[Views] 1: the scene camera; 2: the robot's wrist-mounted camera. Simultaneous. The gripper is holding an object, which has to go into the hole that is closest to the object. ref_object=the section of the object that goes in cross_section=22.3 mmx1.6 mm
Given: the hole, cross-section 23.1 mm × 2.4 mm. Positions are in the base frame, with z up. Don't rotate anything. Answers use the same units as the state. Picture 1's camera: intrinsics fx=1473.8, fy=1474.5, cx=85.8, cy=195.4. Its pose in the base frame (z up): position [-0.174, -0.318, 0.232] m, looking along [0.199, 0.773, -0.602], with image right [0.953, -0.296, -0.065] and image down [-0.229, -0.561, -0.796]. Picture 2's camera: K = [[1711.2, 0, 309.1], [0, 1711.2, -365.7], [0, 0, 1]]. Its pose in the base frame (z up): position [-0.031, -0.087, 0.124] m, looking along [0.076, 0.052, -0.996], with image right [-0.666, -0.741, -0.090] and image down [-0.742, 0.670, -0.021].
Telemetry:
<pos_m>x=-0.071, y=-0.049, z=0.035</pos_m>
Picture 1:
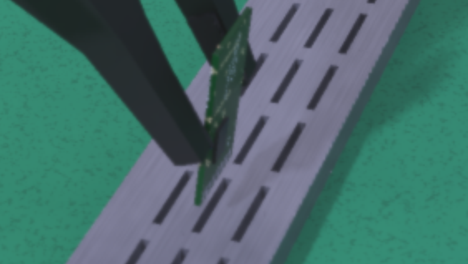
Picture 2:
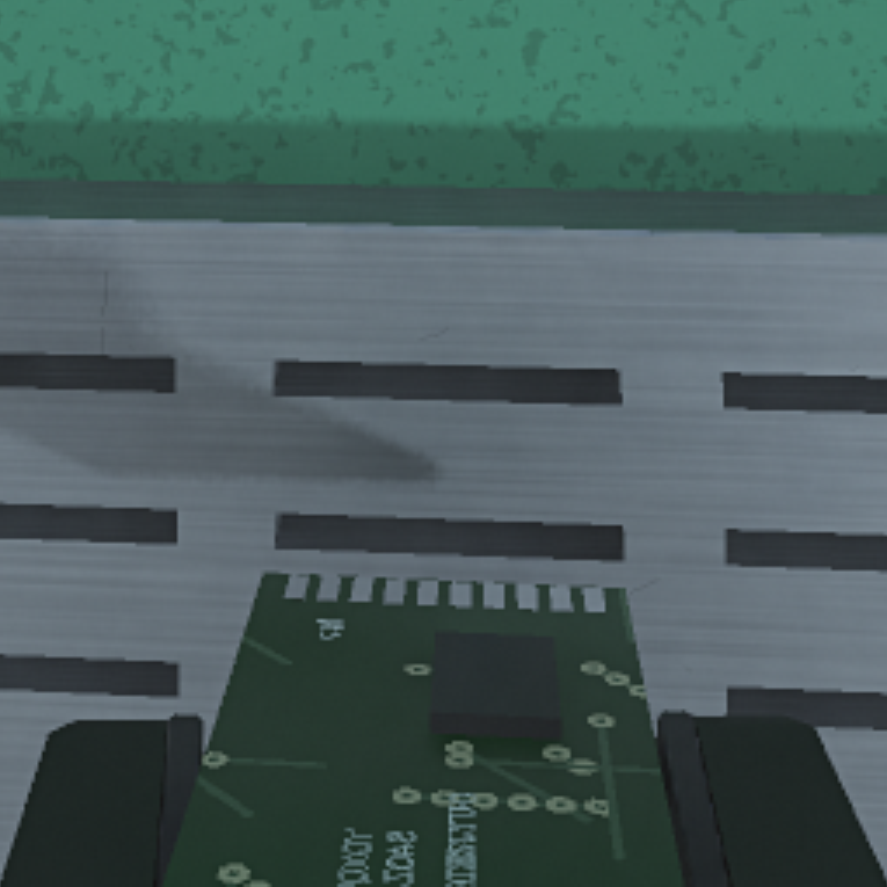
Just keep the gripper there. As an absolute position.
x=-0.071, y=-0.049, z=0.035
